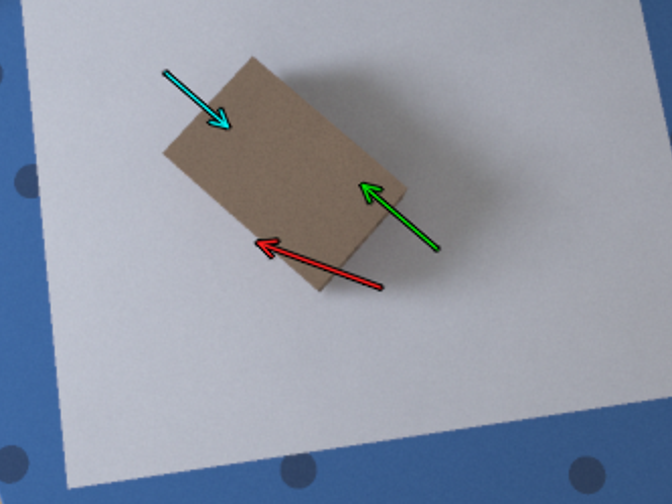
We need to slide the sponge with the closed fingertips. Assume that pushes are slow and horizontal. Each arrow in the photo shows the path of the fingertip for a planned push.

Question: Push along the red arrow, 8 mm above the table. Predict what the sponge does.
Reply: It slides, and turns clockwise by about 25° (seen from above).
